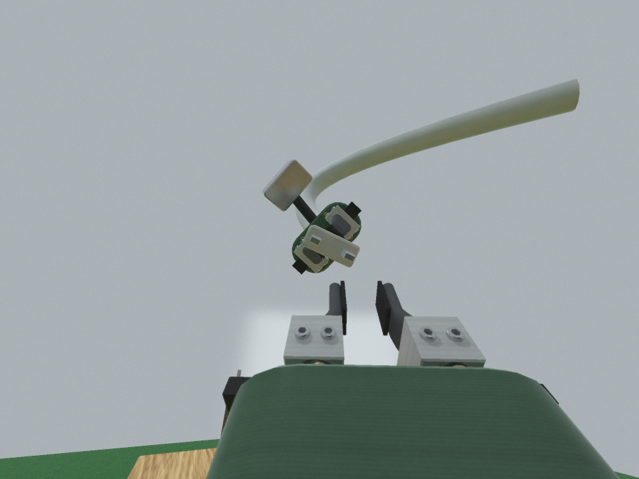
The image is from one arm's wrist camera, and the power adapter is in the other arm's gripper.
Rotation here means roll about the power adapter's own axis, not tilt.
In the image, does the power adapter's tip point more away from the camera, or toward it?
Toward

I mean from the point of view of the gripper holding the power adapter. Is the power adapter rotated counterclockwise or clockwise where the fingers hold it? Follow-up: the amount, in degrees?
Clockwise, 17.5 deg

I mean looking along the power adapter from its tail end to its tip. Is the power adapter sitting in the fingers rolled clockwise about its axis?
Yes
